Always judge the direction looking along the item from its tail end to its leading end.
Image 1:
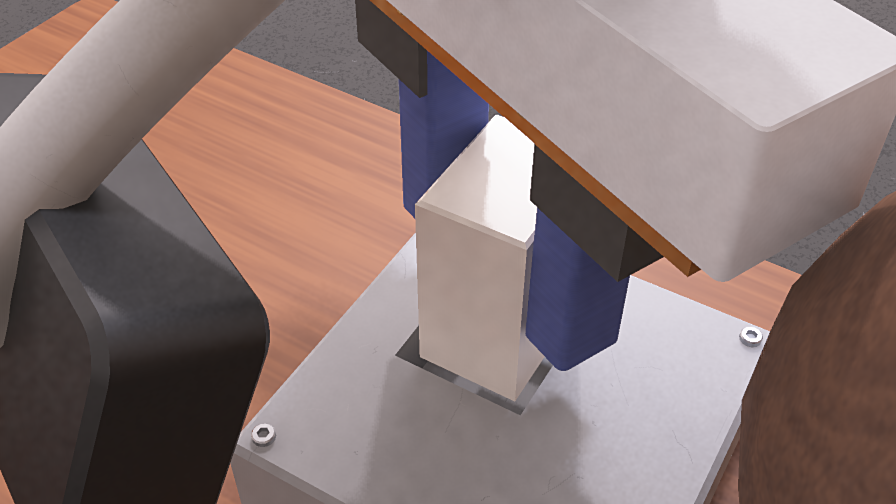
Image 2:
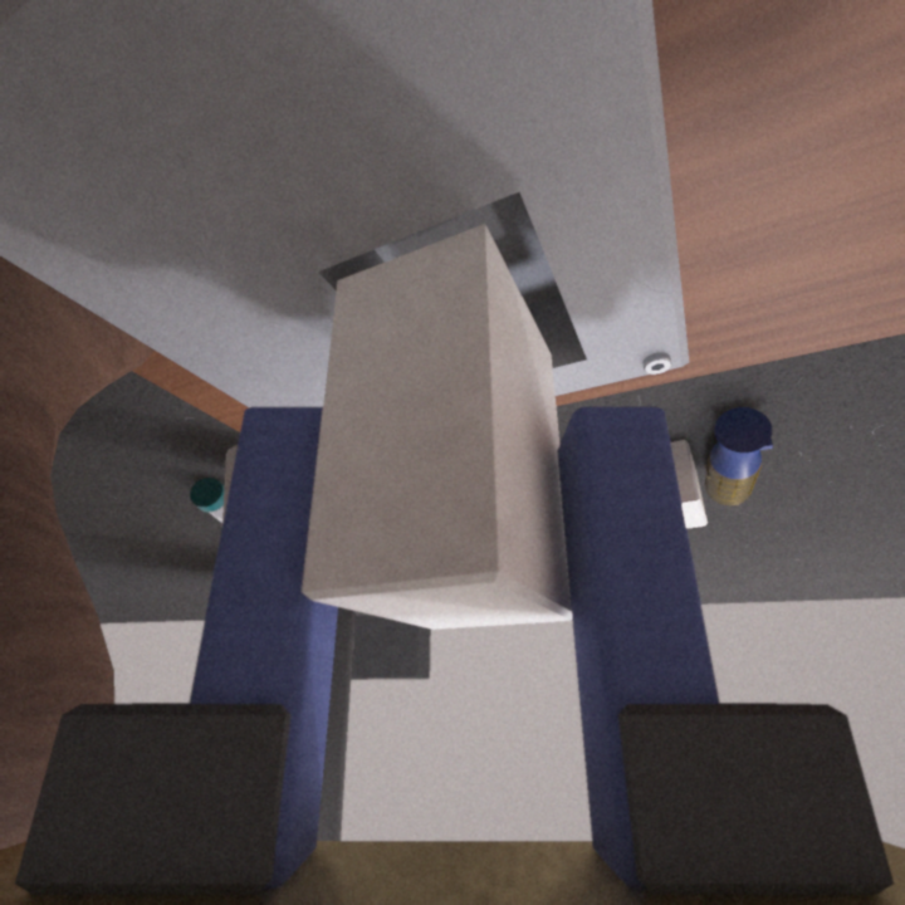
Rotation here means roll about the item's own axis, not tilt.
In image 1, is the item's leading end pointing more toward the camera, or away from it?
Away
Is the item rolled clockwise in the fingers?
No
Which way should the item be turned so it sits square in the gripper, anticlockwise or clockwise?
Clockwise
